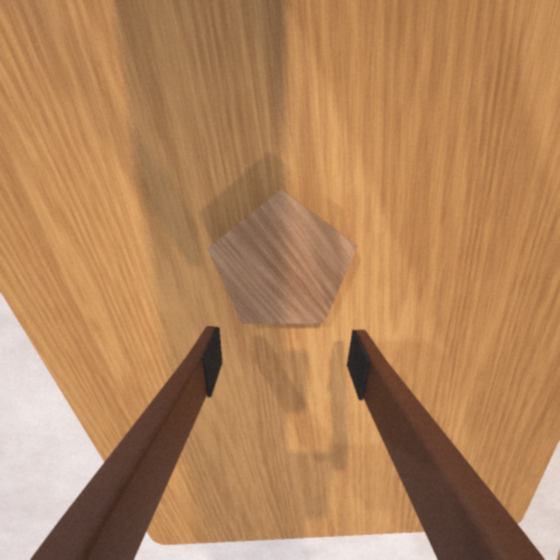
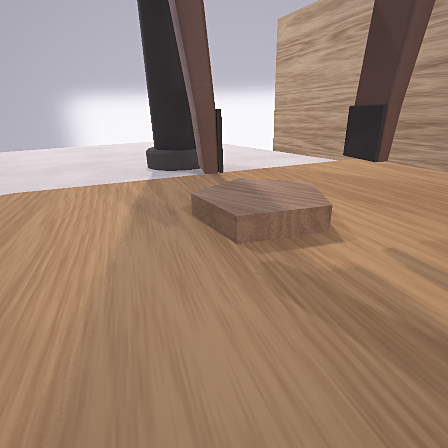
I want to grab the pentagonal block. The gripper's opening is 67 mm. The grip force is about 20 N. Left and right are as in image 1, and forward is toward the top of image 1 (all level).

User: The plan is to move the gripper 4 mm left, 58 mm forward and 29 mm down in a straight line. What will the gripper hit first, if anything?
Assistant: The pentagonal block
